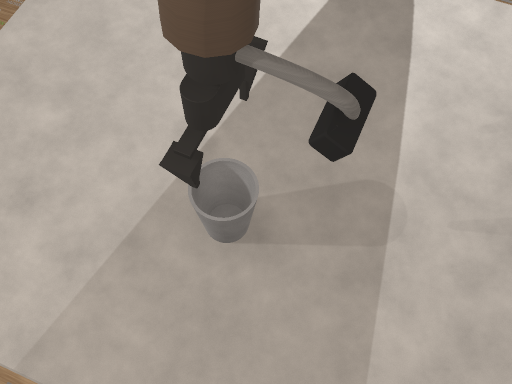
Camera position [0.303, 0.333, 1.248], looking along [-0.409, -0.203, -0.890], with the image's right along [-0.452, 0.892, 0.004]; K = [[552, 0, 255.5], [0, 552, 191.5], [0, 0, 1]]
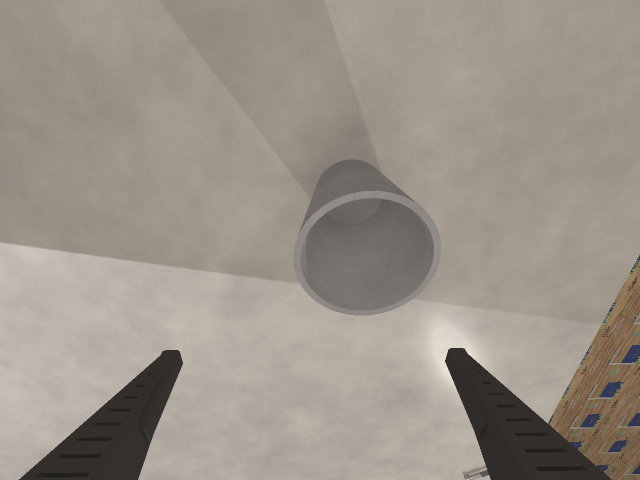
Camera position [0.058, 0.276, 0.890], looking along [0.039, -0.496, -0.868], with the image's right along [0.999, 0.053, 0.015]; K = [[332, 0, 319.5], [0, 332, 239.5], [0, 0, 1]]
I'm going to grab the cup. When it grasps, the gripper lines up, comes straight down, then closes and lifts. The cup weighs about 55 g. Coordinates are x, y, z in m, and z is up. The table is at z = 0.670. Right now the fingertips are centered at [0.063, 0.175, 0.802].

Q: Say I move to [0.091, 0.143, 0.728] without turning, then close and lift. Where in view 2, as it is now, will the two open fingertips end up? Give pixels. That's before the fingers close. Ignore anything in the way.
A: [276, 299] and [437, 298]

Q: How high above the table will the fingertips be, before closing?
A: 0.058 m

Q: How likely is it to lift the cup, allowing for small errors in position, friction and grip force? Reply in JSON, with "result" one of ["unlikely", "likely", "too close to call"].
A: {"result": "unlikely"}

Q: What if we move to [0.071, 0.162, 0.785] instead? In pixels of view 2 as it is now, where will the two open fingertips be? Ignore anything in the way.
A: [216, 347] and [442, 345]

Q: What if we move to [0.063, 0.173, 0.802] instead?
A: [182, 360] and [444, 358]

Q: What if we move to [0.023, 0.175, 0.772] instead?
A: [114, 302] and [337, 301]

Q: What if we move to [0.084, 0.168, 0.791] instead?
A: [244, 348] and [482, 346]

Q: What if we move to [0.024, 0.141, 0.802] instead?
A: [101, 410] and [337, 407]

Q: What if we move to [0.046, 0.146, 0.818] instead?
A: [132, 443] and [398, 440]

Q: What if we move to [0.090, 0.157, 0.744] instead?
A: [270, 297] and [449, 296]

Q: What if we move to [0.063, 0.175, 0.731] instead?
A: [225, 256] and [403, 256]
